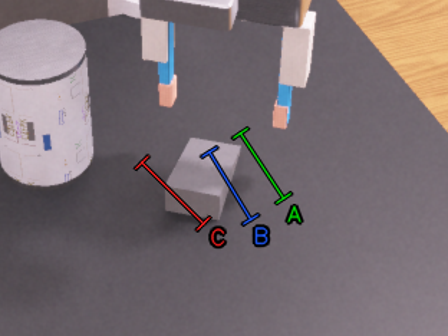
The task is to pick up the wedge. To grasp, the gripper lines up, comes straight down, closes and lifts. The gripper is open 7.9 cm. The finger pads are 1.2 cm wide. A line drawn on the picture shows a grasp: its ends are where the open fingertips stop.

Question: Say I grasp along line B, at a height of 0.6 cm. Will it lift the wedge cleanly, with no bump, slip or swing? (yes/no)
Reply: no
